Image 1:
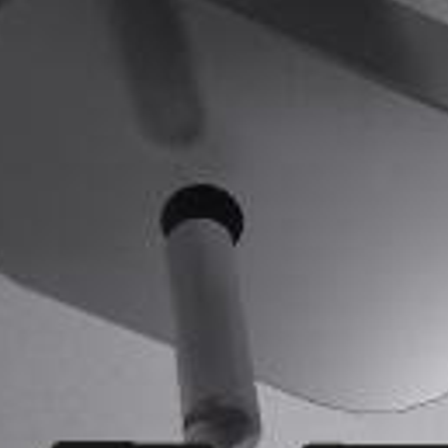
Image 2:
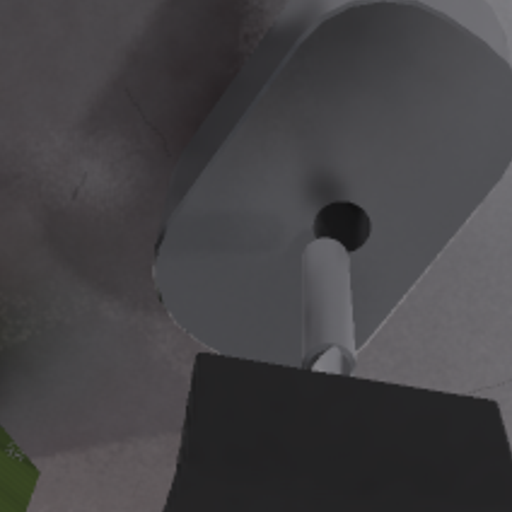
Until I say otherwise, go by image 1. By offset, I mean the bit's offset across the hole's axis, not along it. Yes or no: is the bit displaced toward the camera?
Yes

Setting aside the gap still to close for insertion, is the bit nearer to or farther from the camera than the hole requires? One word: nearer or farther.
nearer

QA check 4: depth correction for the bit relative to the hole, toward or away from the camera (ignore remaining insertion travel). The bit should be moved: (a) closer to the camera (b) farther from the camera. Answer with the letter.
b

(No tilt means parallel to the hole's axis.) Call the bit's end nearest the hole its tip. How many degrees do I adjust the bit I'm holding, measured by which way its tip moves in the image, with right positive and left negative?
5°
